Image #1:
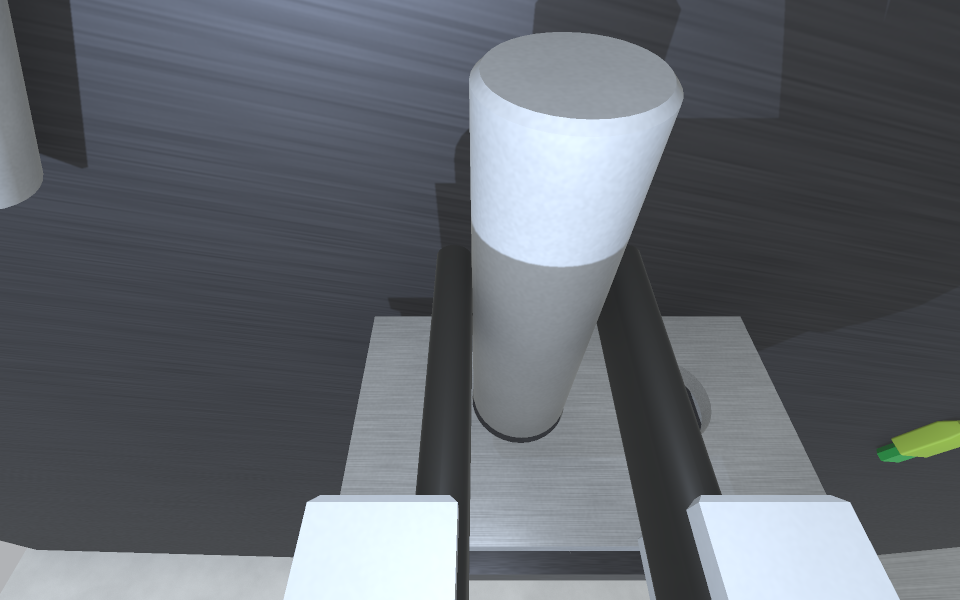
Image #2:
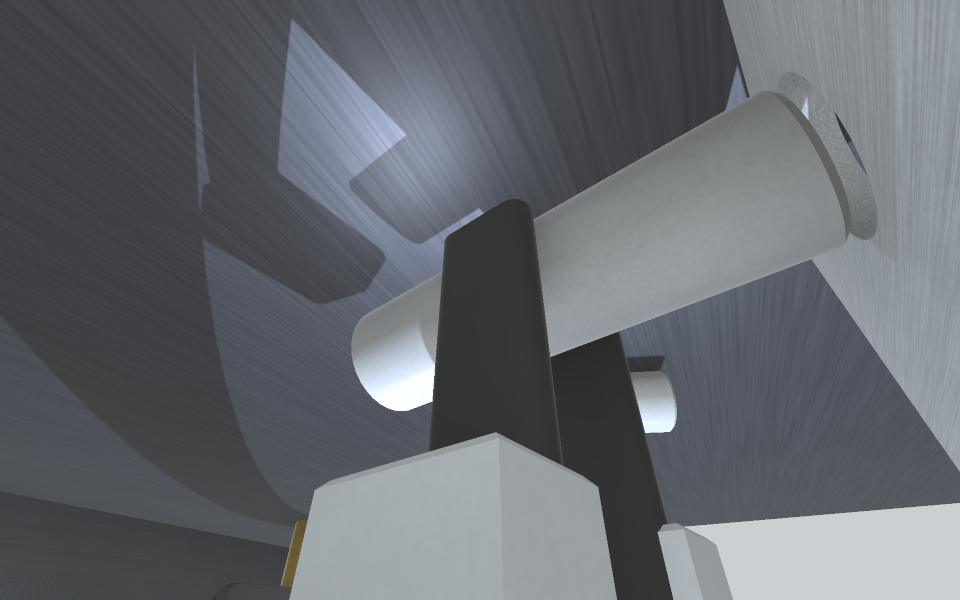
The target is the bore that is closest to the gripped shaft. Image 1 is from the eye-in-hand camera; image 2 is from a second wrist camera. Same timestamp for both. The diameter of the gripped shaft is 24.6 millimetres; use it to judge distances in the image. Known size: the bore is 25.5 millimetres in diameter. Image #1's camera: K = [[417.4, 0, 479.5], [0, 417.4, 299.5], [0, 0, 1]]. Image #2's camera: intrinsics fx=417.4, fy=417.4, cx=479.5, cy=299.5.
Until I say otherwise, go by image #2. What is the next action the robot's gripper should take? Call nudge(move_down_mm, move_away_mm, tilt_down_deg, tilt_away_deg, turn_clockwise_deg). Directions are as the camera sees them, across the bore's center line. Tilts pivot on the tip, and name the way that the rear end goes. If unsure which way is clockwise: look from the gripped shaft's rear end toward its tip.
nudge(-0.1, 0.1, 0, 0, 0)

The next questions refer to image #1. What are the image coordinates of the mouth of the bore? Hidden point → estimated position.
[517, 397]

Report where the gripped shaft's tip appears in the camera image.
[518, 394]

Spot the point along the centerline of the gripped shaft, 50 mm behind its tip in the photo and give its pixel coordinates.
[540, 272]

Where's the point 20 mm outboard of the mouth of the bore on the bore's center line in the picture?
[523, 360]

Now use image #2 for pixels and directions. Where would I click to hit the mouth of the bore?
[822, 157]

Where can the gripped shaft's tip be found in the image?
[806, 165]

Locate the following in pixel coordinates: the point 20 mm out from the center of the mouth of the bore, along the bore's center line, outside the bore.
[676, 225]

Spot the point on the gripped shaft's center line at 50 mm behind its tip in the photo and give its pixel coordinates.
[512, 303]

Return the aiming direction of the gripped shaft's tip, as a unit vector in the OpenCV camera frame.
[0.79, -0.39, -0.47]

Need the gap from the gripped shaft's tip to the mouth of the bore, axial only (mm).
2 mm

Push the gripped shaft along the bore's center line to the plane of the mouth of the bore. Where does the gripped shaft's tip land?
[823, 158]

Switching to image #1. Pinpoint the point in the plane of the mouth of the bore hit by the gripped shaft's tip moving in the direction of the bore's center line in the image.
[518, 398]
